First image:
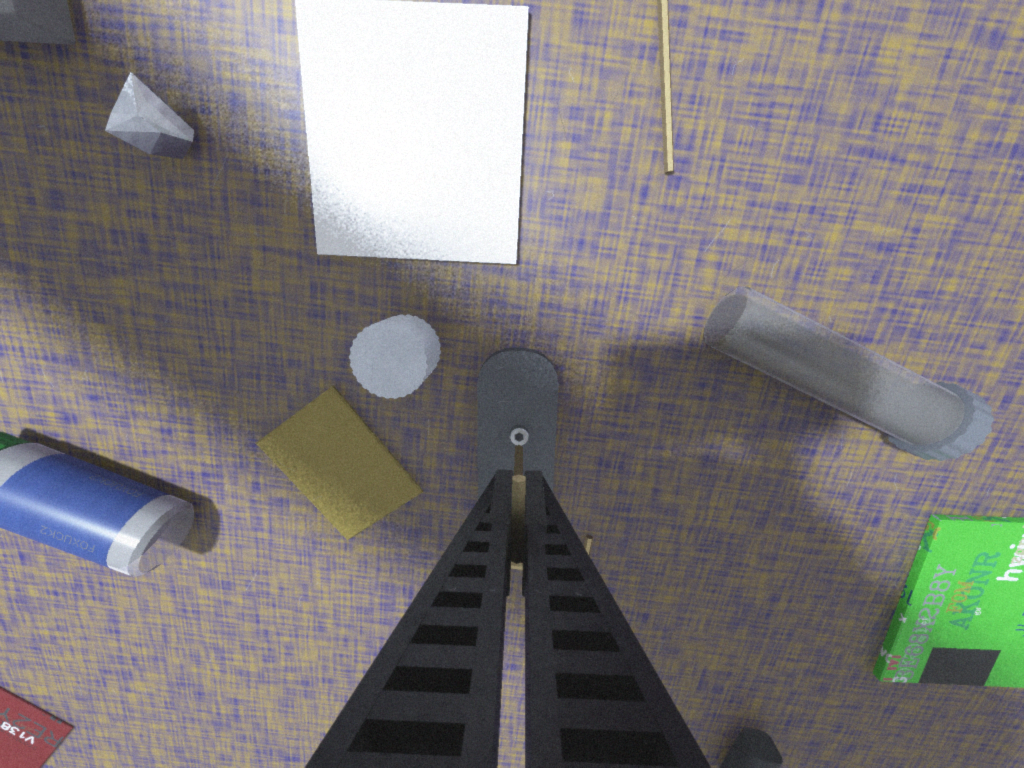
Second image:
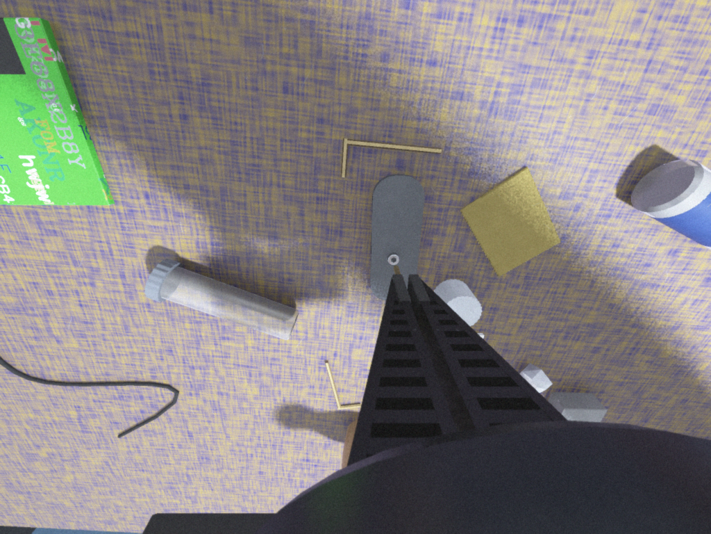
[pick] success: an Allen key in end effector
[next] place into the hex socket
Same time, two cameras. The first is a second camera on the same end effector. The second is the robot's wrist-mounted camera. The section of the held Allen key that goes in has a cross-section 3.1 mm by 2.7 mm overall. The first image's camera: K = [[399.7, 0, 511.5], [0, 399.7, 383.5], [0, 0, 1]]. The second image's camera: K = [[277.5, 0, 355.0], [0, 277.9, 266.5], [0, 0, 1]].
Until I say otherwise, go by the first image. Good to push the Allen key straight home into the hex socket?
Yes. It's lined up and straight, so guide it straight in.
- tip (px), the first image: x=518, y=448
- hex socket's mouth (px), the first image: x=519, y=437
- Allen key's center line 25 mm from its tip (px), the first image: x=518, y=488
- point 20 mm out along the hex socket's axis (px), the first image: x=518, y=464
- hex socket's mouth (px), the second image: x=393, y=260
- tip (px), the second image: x=395, y=267
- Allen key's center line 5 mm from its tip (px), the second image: x=397, y=271
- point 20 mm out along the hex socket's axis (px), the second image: x=398, y=275
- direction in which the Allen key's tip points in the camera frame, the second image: [0.01, -0.43, 0.90]
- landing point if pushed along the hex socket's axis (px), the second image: x=393, y=260
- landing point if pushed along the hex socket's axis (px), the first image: x=519, y=437
